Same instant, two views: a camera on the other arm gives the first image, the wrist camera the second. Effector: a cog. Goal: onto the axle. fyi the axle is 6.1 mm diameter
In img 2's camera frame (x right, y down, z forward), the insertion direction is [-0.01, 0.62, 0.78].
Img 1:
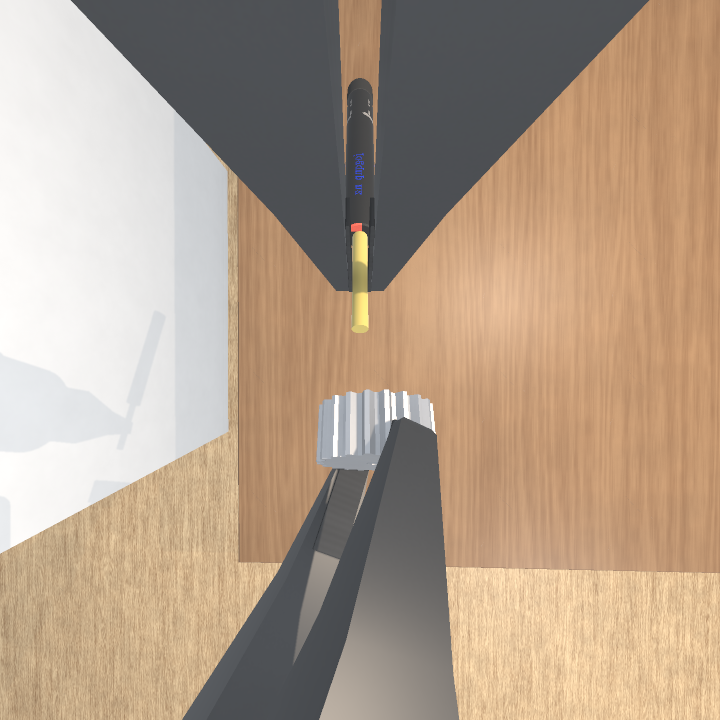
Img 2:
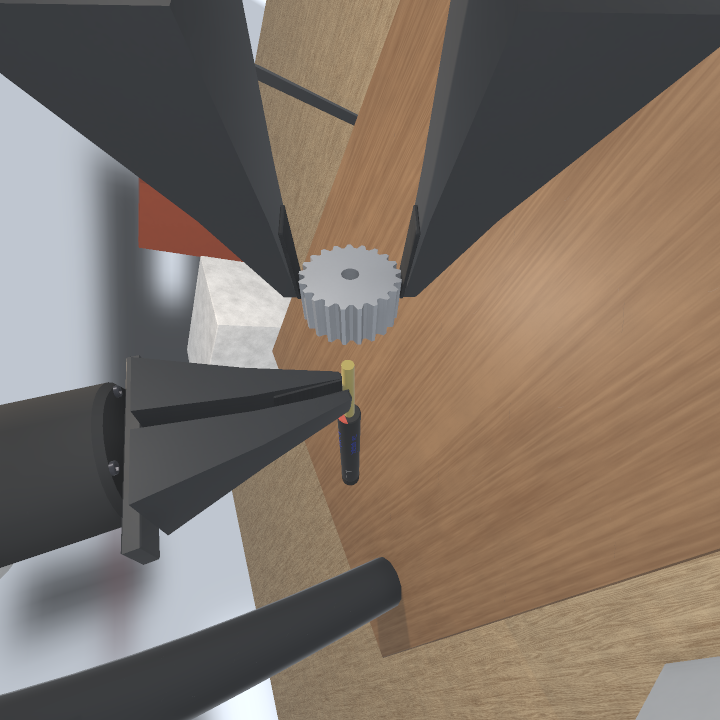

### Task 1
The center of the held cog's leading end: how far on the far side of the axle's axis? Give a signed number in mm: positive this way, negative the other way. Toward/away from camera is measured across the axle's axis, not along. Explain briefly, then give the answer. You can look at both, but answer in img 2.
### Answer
Img 2: leading end at [350, 310], axle at [347, 364]
Img 1: leading end at [375, 408], axle at [360, 329]
Let g be the gap along the axis, d the offset away from img 2's camera, and s the offset to the right in img 2
s ≈ 1.7 mm
In img 2 it looks 22.2 mm out along the axis: 0.61 g + 0.79 d - 0.01 s = 22.2
In img 1 it looks 26.5 mm out along the axis: 0.86 g + 0.17 d + 0.47 s = 26.5
Solving: g = 28.7 mm, d = 6.0 mm
Answer: +6.0

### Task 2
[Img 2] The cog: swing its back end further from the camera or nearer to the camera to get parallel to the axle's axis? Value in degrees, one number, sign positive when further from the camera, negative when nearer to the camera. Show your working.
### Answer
If it were straight, the cog would be seen about 47° from end-on
It's seen about 47° from end-on
Its back end leans 47 - 47 = 0°
Answer: 0

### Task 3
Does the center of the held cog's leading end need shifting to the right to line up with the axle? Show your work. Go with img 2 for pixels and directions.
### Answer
Leading end at [350, 310], axle at [347, 364]
Gap along the axis ≈ 28.4 mm
Pushed straight on, it lands at [351, 354]
Its miss has a component of 3.6 px to the right
Scale that way ≈ 2.15 px/mm
Offset = 3.6 / 2.15 = 1.7 mm
Answer: No

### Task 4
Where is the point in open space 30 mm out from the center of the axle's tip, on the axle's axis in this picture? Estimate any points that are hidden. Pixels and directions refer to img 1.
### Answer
[360, 409]

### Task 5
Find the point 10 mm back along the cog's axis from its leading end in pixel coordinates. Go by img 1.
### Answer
[376, 438]

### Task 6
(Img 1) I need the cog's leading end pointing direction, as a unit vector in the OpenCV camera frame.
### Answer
[0.00, -0.91, 0.42]

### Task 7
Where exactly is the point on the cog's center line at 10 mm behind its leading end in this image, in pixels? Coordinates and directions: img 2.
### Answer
[350, 290]

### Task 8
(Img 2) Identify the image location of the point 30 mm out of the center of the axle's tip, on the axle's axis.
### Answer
[346, 318]

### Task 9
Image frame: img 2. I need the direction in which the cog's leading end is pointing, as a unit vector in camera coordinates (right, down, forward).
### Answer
[-0.01, 0.62, 0.78]

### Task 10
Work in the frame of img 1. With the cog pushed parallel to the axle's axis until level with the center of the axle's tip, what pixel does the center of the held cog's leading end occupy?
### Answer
[374, 334]
